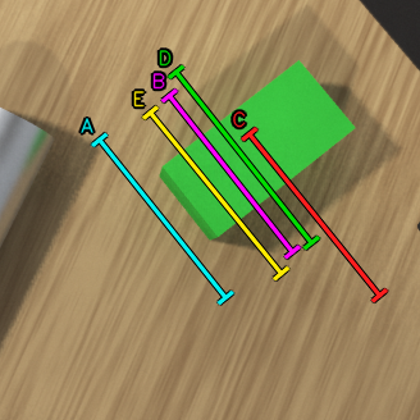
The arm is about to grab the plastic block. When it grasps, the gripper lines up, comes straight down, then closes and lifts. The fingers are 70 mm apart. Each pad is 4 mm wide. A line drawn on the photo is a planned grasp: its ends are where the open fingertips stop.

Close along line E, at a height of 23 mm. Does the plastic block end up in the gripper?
Yes
